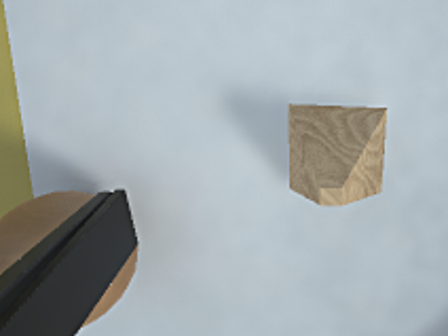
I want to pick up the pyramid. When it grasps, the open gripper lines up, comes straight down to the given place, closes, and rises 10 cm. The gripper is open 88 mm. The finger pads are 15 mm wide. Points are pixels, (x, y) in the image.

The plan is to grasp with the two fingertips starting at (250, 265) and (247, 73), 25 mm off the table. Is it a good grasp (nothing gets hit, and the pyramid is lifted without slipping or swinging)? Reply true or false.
false
